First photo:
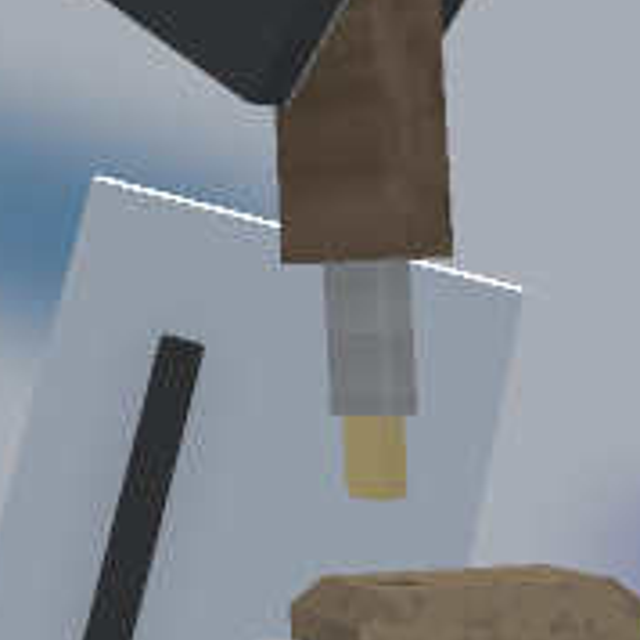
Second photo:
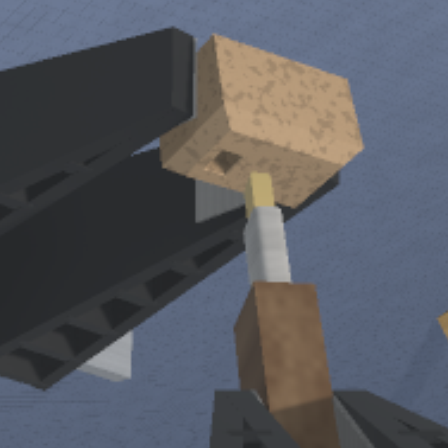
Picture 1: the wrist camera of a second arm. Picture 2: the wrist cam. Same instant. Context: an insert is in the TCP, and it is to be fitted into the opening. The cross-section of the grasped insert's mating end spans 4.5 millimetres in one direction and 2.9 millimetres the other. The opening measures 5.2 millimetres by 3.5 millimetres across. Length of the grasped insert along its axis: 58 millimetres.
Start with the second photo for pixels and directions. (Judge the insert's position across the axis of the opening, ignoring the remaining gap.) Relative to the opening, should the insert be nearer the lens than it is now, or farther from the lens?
Farther
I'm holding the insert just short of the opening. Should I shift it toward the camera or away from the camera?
I should shift it away from the camera.
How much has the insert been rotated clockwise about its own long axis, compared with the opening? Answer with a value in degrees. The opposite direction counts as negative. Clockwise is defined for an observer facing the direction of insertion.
-22
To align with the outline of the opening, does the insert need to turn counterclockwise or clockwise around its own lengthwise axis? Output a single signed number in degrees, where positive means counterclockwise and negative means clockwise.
-22
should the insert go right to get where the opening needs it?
no
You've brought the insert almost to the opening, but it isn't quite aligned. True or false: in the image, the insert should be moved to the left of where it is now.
True
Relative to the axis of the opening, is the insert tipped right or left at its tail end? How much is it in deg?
1° left
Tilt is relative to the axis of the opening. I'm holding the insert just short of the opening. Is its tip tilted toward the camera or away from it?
Toward the camera.
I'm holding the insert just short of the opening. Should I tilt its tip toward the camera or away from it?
Away from the camera.
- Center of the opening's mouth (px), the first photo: (394, 582)
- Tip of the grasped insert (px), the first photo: (377, 498)
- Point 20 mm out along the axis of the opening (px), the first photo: (379, 332)
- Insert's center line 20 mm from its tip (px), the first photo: (365, 260)
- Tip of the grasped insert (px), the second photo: (256, 179)
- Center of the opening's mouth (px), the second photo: (223, 163)
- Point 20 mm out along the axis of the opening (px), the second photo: (240, 280)
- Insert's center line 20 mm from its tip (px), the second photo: (273, 306)
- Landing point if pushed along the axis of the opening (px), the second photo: (250, 144)
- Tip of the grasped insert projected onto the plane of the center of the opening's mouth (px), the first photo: (381, 574)
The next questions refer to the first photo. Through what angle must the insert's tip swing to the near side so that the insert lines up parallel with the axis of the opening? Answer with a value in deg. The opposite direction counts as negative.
+2
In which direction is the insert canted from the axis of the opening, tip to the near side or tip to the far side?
Far side
